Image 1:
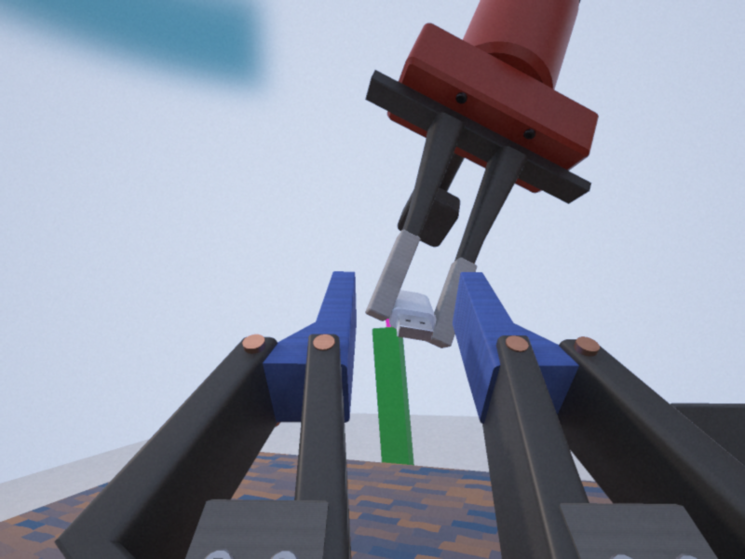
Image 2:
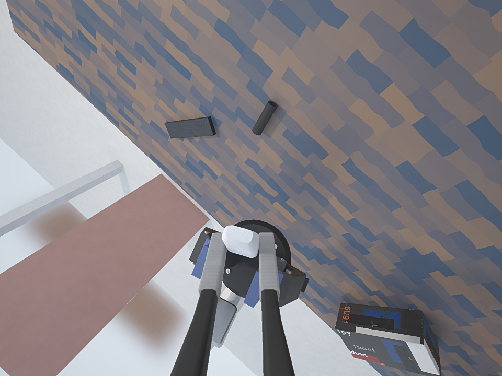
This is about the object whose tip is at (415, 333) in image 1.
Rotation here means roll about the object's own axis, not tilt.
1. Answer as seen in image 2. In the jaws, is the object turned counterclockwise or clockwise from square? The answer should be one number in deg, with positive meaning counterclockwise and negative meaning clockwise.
-16
